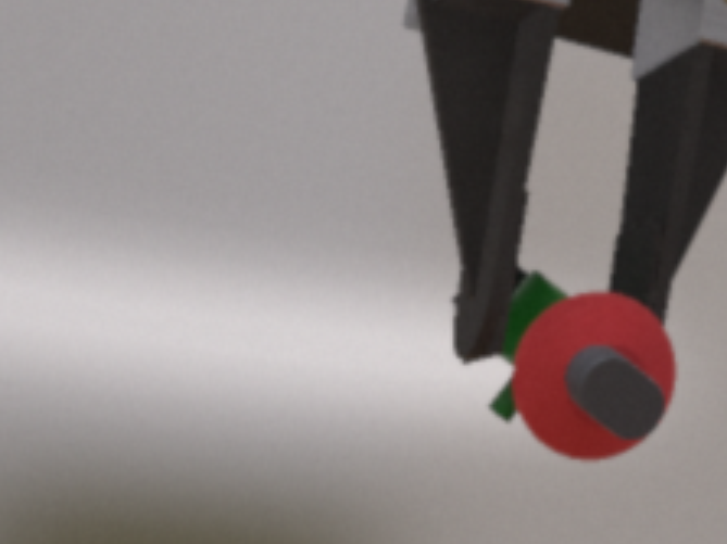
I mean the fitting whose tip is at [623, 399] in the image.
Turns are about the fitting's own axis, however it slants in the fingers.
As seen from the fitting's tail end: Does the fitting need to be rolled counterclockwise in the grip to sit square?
no
